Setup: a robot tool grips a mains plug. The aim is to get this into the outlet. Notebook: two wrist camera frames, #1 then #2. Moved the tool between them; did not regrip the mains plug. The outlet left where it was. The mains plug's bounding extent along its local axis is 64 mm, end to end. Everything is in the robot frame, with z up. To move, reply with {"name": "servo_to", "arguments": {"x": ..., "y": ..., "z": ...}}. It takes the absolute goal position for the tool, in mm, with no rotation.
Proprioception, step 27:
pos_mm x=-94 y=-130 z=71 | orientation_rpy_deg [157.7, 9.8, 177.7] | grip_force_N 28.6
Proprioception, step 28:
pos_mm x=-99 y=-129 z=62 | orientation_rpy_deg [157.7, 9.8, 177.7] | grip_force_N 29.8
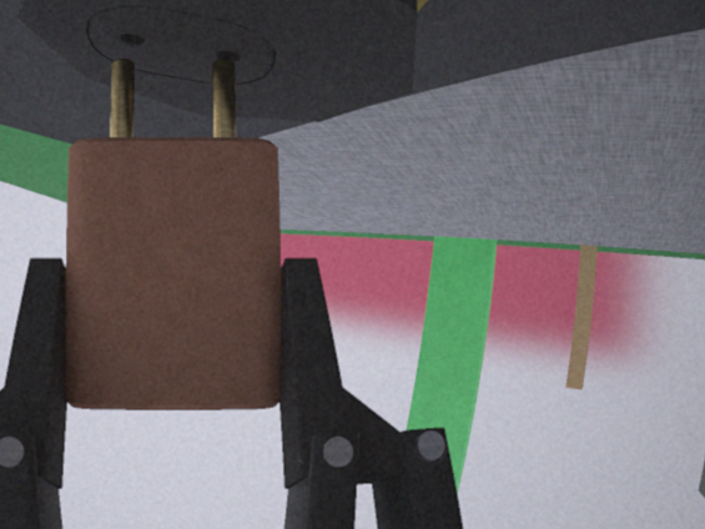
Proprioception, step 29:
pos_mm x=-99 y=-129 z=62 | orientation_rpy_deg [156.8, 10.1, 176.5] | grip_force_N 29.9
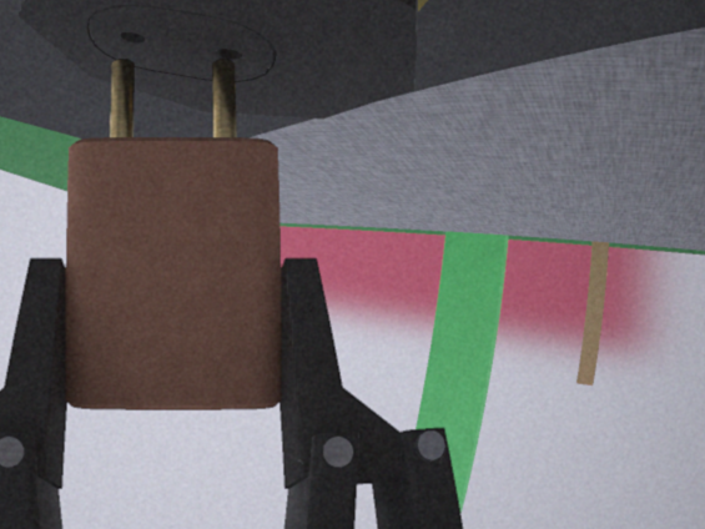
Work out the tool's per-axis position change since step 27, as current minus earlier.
x=-5 y=1 z=-9
